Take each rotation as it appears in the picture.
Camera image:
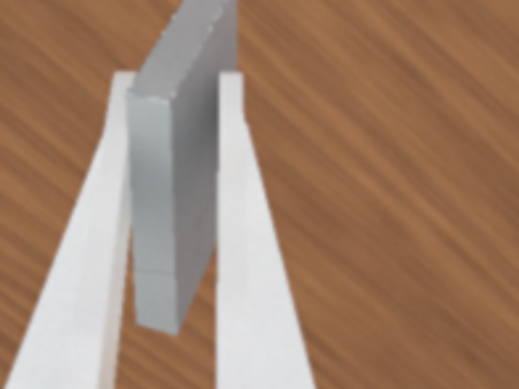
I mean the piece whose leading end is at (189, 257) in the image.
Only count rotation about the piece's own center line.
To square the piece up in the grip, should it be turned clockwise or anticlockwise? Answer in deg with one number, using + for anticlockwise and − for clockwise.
18
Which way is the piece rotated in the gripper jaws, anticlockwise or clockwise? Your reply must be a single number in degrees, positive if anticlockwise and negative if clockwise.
-18
